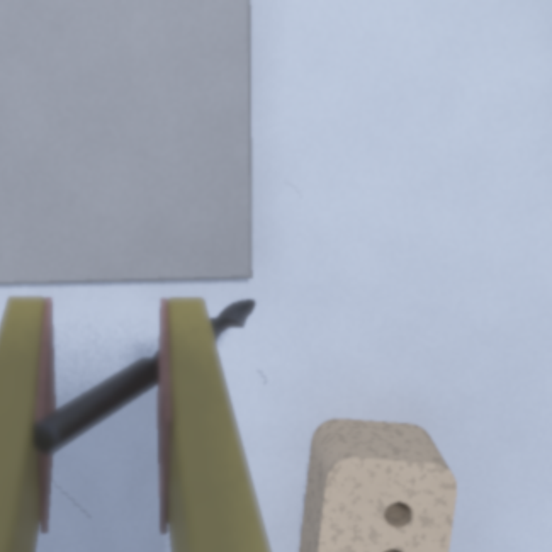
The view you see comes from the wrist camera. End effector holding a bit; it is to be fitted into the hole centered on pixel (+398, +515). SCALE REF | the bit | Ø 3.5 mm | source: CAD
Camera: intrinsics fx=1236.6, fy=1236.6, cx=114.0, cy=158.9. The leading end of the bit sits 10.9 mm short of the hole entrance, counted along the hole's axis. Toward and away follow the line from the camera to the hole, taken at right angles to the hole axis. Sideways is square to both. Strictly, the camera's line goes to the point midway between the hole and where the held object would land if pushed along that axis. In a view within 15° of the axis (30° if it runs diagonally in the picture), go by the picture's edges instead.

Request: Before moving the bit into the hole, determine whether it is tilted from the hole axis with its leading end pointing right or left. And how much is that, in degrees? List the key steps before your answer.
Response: Leading end at (247, 309)
30 mm back along its center line: (139, 377)
If it were straight, that would be at (273, 392)
The difference has a component of 121.0 px left
At about 8.96 px/mm, that's 121.0 / 8.96 = 13.5 mm
Its rear end leans asin(13.5 / 30) = 27° that way, so its leading end points right
=> Right, 27°
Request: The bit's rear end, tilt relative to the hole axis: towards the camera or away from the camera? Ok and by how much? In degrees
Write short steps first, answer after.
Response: Leading end at (247, 309)
30 mm back along its center line: (139, 377)
If it were straight, that would be at (273, 392)
The difference has a component of 50.4 px towards the camera
At about 8.57 px/mm, that's 50.4 / 8.57 = 5.9 mm
Its rear end leans asin(5.9 / 30) = 11° that way, so its leading end points away from the camera
=> Towards, 11°
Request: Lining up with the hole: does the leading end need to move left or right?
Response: Right
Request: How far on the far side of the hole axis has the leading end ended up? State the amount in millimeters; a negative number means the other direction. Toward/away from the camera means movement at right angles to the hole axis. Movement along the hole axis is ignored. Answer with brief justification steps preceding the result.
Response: Leading end at (247, 309), hole at (398, 515)
Gap along the axis ≈ 10.9 mm
Pushed straight in, it lands at (239, 286)
Its miss has a component of 271.5 px towards the camera
Scale that way ≈ 6.53 px/mm
Offset = 271.5 / 6.53 = 41.6 mm
=> -41.6
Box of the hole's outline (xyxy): [385, 502, 412, 528]
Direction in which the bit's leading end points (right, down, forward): [0.50, -0.15, 0.85]
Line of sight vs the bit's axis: 29°
